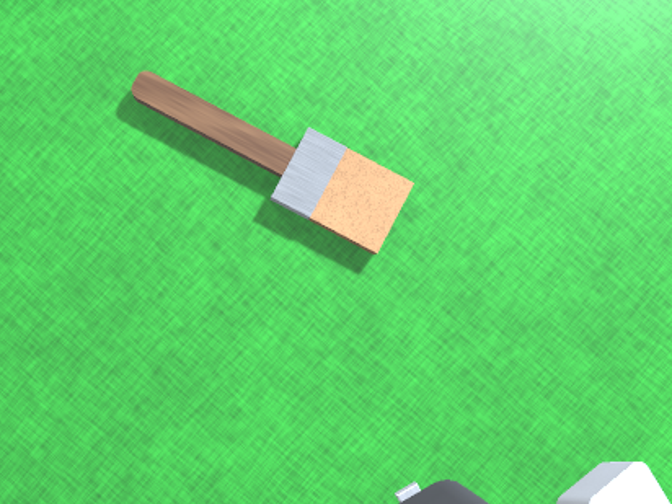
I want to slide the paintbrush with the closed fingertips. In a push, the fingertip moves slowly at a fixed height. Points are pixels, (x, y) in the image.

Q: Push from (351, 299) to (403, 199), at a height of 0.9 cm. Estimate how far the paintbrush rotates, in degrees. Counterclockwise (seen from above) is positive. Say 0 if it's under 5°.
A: 26
